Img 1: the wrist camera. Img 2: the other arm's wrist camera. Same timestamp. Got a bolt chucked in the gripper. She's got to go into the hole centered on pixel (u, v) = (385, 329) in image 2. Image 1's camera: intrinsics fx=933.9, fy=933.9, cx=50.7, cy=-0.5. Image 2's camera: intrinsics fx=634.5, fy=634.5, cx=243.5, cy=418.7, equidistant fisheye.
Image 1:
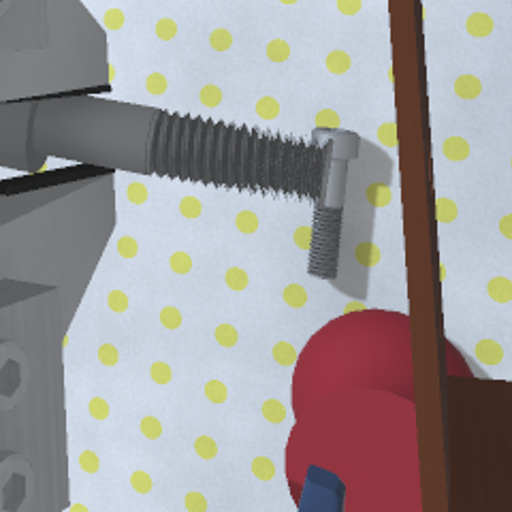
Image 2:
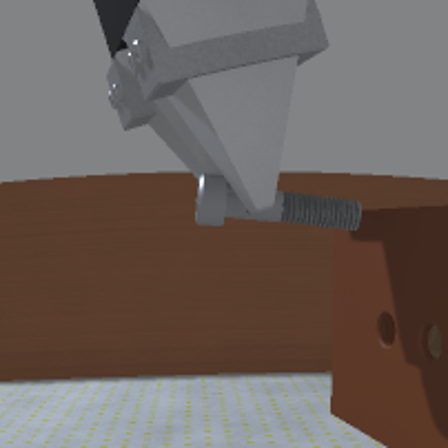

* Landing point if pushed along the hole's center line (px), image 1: [400, 174]
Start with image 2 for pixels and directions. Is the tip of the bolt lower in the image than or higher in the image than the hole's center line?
Higher
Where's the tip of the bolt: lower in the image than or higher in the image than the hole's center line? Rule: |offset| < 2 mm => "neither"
Higher
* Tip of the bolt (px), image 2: [356, 216]
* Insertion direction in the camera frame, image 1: [0.92, -0.06, -0.38]
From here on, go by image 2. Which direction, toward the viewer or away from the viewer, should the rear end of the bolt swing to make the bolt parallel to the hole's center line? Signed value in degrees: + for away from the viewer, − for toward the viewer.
-11.1
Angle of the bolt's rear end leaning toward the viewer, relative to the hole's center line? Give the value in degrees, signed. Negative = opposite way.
-11.1
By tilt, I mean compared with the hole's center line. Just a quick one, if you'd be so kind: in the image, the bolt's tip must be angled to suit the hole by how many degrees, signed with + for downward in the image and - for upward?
-6.3°
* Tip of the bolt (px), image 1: [328, 174]
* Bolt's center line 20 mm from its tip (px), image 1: [148, 140]
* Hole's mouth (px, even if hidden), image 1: [410, 166]
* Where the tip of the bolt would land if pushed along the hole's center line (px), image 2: [382, 217]
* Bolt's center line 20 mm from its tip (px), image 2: [277, 206]
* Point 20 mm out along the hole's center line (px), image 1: [258, 165]
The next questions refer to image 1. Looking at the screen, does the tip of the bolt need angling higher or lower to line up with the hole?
Higher
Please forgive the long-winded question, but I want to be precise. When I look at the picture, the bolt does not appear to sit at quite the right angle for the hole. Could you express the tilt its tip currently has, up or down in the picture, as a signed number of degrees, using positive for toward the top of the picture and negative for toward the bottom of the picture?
-10.5°
